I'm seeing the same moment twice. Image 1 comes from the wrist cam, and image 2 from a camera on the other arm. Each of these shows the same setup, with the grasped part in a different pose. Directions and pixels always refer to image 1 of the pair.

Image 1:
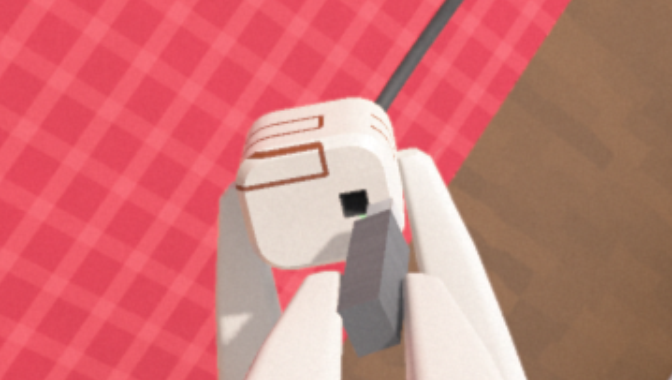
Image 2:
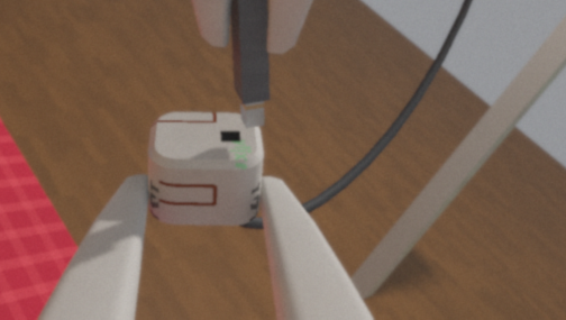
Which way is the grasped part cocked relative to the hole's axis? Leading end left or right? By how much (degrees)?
right, 4.8°

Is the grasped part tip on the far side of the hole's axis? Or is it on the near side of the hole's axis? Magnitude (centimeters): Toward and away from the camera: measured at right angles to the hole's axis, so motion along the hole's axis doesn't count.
near side, 0.05 cm

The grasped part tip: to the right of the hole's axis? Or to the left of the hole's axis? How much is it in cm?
right, 0.46 cm
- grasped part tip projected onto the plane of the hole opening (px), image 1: [384, 200]

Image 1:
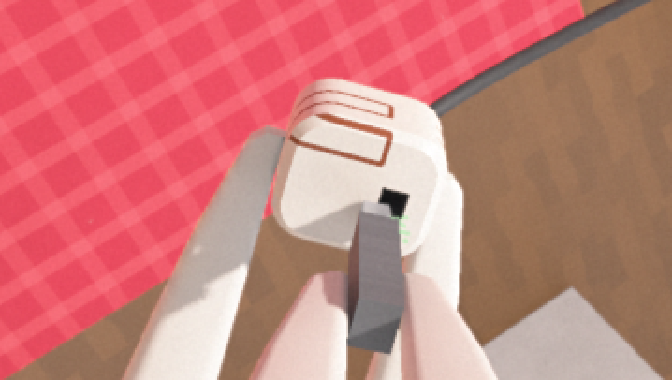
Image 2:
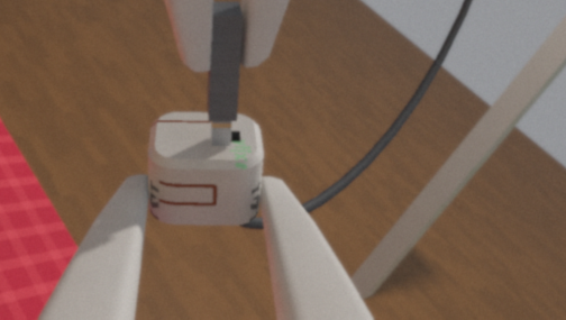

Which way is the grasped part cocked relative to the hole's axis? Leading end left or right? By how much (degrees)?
left, 0.1°

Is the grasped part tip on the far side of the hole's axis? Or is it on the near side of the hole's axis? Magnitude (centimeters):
far side, 0.16 cm

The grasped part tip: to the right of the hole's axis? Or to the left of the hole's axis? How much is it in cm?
left, 0.29 cm
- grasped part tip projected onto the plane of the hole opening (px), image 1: [373, 213]

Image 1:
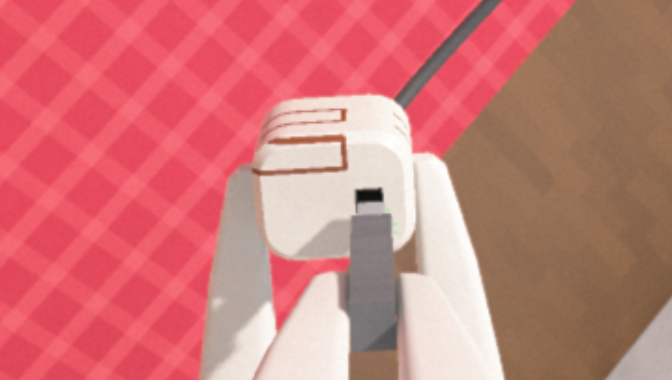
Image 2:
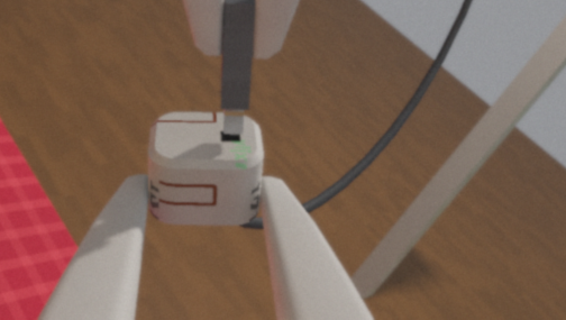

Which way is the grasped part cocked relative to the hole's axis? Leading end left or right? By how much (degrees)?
0.0°

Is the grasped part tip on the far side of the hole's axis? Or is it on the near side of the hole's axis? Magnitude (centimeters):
far side, 0.09 cm

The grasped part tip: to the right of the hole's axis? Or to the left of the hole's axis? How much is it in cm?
right, 0.04 cm
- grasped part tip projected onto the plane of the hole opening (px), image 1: [372, 206]

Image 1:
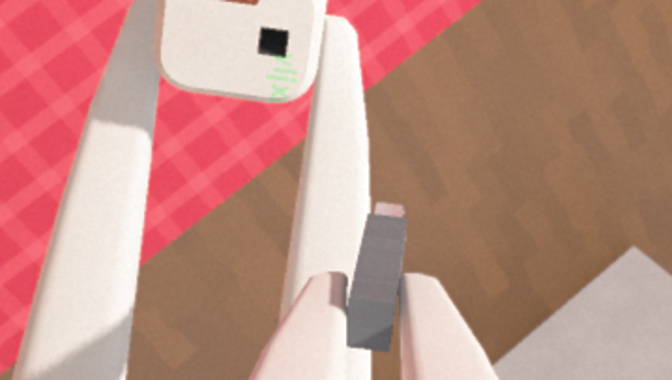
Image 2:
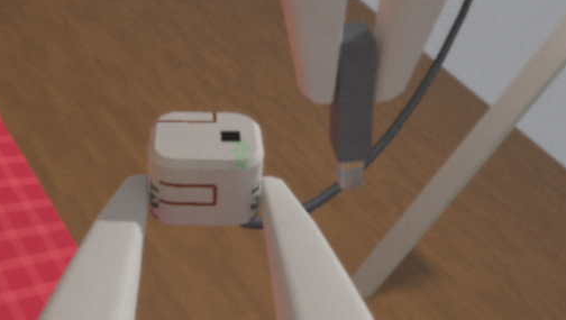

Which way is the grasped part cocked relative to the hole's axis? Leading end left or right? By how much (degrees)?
right, 5.8°

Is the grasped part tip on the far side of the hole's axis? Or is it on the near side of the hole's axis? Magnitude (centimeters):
far side, 2.44 cm

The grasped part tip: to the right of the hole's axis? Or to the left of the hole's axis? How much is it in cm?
right, 1.91 cm
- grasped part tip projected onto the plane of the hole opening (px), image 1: [388, 199]

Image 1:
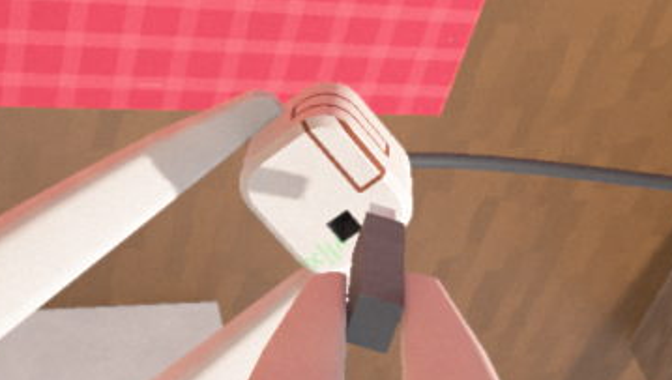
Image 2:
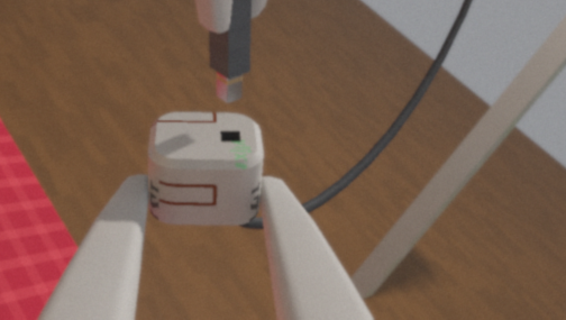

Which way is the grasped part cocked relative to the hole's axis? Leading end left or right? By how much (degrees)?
right, 1.4°

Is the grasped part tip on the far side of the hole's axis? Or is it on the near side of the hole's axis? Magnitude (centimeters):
near side, 0.48 cm

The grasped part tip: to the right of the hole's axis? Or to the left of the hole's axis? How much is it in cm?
right, 0.53 cm
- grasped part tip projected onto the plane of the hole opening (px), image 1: [379, 200]
